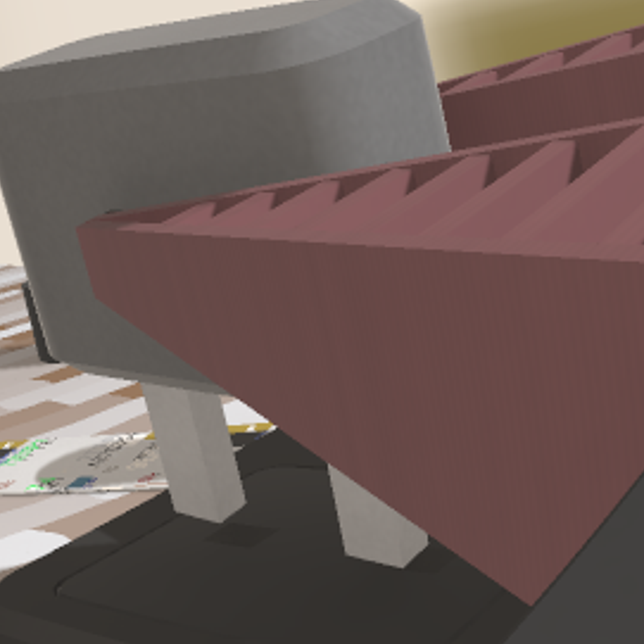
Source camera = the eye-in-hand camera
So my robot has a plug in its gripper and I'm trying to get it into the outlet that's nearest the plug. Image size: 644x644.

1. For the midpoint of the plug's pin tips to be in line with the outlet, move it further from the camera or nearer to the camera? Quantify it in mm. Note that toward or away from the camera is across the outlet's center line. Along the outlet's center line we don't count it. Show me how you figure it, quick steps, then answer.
Tip at (294, 531), outlet at (323, 546)
Gap along the axis ≈ 3.1 mm
Pushed straight in, it lands at (299, 561)
Its miss has a component of 9.6 px nearer to the camera
Scale that way ≈ 4.09 px/mm
Offset = 9.6 / 4.09 = 2.3 mm
Answer: 2.3 mm further

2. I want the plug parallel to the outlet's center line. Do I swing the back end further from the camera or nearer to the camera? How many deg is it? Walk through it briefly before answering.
If it were straight, the plug would be seen about 68° from end-on
It's seen about 60° from end-on
Its back end leans 68 - 60 = 8° nearer to the camera, so its tip points further from the camera
Answer: 8 degrees further

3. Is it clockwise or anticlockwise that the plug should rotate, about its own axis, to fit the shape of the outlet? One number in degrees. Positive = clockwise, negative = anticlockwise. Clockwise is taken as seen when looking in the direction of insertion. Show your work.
Across its tip, its midline runs from (280, 542) to (307, 521)
Matched to the outlet, that would run from (281, 542) to (306, 521)
So it's rolled about 2° clockwise
Answer: -2

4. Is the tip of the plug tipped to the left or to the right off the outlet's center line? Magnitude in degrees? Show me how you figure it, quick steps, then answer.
Tip at (294, 531)
30 mm back along its center line: (223, 233)
If it were straight, that would be at (230, 222)
The difference has a component of 7.8 px to the left
At about 11.4 px/mm, that's 7.8 / 11.4 = 0.7 mm
Its back end leans asin(0.7 / 30) = 1° that way, so its tip points to the right
Answer: 1 degree right

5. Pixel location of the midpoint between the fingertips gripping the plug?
(194, 206)

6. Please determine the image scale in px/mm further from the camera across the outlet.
4.0

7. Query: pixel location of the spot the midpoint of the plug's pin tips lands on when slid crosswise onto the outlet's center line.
(318, 517)
